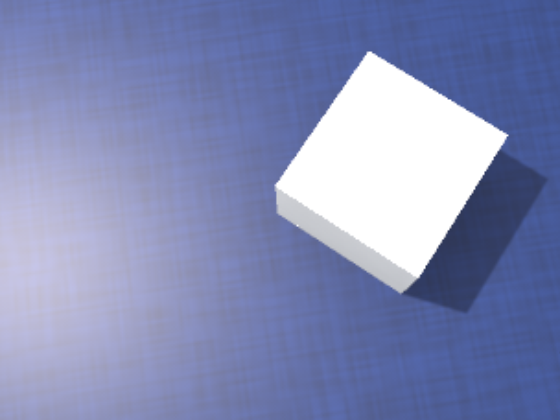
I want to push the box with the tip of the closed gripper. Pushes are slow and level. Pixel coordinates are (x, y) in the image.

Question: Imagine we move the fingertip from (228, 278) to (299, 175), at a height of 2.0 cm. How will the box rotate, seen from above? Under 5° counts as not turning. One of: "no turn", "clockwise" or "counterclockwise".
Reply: clockwise
